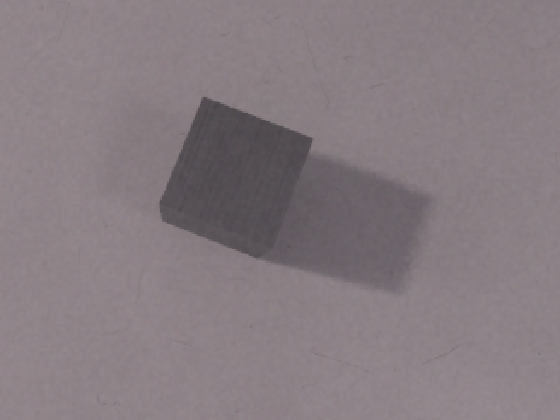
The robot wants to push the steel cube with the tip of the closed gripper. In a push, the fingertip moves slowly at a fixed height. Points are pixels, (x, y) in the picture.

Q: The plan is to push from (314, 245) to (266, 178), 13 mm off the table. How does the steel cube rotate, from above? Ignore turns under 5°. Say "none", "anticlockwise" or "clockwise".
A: anticlockwise
